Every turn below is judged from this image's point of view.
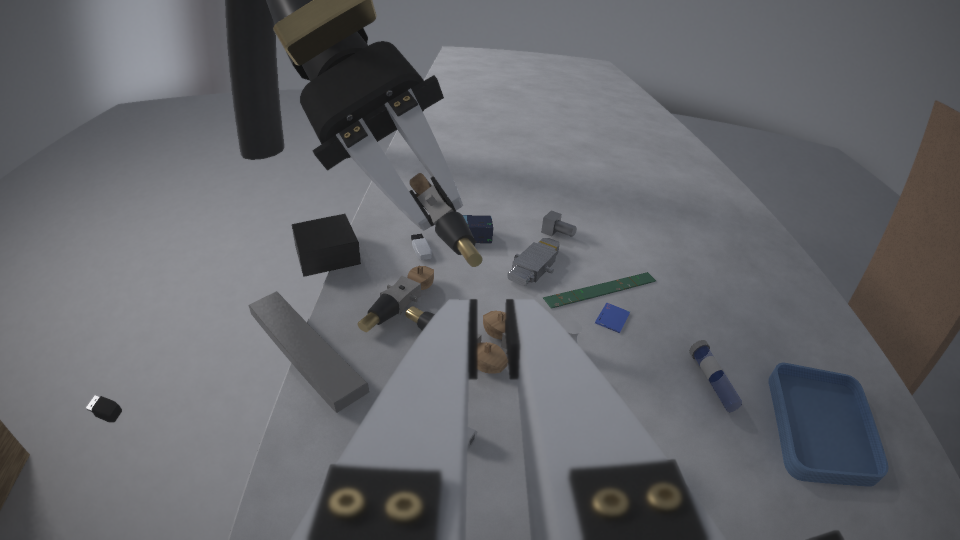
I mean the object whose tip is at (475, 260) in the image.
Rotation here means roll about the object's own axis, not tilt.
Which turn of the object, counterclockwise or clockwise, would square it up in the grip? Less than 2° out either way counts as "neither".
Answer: Clockwise
